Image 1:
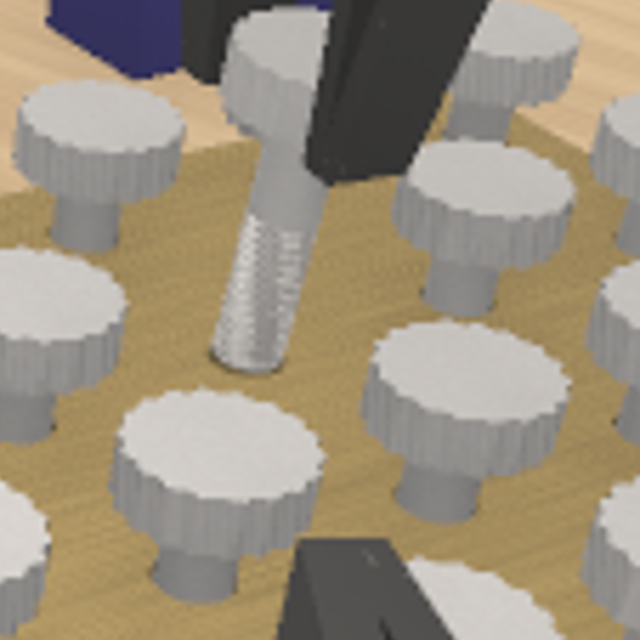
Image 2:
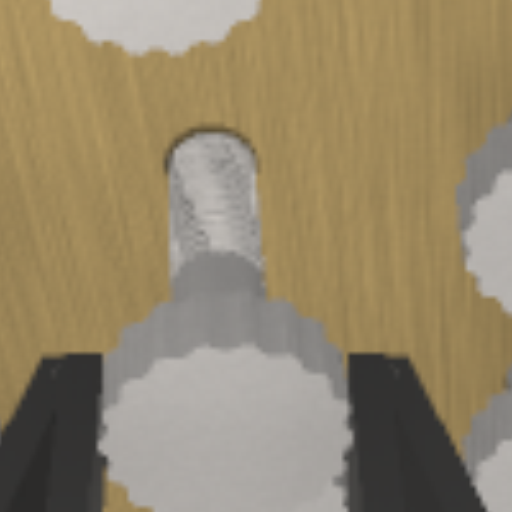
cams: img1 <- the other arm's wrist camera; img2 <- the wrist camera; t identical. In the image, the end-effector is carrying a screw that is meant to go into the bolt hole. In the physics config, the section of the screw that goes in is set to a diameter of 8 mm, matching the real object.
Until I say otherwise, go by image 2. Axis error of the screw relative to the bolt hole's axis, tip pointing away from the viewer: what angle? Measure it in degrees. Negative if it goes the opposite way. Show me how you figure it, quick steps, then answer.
Tip at x=211, y=167
30 mm back along its center line: x=223, y=387
If it were straight, that would be at x=209, y=397
The difference has a component of 9.4 px toward the viewer
At about 9.27 px/mm, that's 9.4 / 9.27 = 1.0 mm
Its rear end leans asin(1.0 / 30) = 2° that way, so its tip points away from the viewer
Answer: 2
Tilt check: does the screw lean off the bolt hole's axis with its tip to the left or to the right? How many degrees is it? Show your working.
Tip at x=211, y=167
30 mm back along its center line: x=223, y=387
If it were straight, that would be at x=209, y=397
The difference has a component of 14.3 px to the right
At about 12.87 px/mm, that's 14.3 / 12.87 = 1.1 mm
Its rear end leans asin(1.1 / 30) = 2° that way, so its tip points to the left
Answer: 2° left
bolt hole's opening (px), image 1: x=246, y=357
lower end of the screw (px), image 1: x=246, y=354
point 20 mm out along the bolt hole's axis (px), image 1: x=279, y=192
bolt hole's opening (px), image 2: x=211, y=164
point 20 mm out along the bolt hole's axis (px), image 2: x=209, y=309
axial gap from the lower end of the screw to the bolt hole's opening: 0.3 mm
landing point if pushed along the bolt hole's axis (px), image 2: x=211, y=165
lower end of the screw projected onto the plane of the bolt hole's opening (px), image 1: x=246, y=357
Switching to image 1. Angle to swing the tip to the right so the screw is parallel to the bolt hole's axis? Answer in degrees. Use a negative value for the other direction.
3
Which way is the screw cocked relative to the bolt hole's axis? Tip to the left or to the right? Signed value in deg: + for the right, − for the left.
-3
